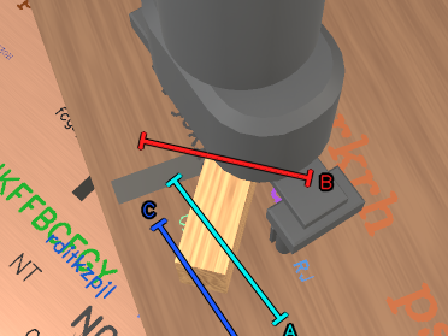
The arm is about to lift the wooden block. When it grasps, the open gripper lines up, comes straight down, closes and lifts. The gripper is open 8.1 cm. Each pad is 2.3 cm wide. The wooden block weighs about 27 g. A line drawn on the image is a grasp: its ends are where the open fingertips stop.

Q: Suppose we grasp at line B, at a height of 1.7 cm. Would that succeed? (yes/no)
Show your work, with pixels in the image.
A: Open fingertips: (142, 140) and (309, 178)
Way in: clear.
The fingers overlap it by 1.7 cm from their tips.
Width at the pads: 2.2 cm
Once gripped, the pads press on it head-on.
Weight: about 27 g
Center of mass: (218, 218), 2.6 cm horizontally from the middle of where it's gripped
The pads can hold that.
Answer: yes
